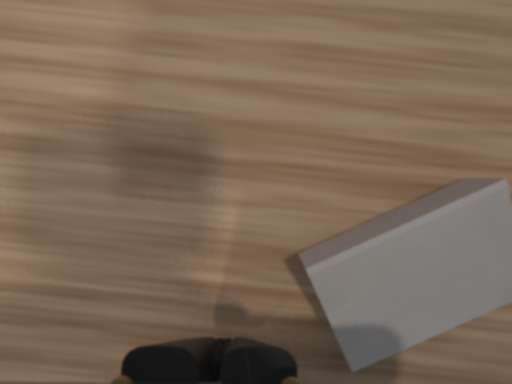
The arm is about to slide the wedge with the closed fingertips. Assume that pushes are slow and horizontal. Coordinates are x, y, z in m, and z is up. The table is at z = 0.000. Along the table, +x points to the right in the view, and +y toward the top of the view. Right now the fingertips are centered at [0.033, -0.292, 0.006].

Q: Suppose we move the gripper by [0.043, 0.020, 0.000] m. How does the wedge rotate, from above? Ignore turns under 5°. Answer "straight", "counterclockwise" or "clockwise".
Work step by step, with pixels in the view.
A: The push goes from [224, 346] to [366, 281].
In the view, it goes mostly right.
The center of mass is at [409, 264].
The push's line passes through the center of mass.
Pushing right, through the center of mass, slides it with almost no turn.
Answer: straight
